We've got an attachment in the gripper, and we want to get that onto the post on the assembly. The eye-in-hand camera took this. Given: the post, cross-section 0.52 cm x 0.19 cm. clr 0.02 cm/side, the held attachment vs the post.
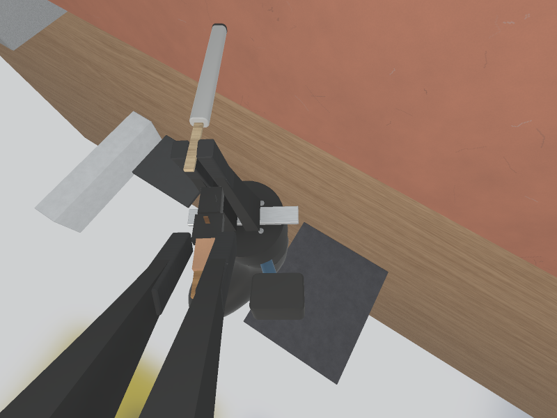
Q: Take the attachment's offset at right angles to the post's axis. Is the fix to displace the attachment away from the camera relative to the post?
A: No

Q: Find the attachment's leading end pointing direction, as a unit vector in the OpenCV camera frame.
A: [-0.05, -0.81, 0.59]

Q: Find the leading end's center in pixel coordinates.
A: (212, 191)

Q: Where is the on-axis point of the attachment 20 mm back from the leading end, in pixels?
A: (209, 221)

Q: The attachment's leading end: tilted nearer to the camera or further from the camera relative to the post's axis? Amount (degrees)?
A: 6 degrees further

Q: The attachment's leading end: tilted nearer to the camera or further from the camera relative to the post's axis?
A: further

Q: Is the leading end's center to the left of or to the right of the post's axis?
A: right

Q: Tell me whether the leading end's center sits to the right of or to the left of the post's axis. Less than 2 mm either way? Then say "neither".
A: right

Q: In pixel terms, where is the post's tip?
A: (188, 171)

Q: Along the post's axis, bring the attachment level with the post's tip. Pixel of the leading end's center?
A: (213, 190)

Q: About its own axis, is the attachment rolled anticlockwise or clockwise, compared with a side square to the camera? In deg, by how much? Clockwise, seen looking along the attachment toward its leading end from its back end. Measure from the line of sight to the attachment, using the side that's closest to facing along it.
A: 14 degrees anticlockwise

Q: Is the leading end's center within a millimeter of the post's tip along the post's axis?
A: yes

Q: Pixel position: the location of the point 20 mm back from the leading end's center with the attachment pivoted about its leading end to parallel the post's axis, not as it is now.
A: (208, 223)
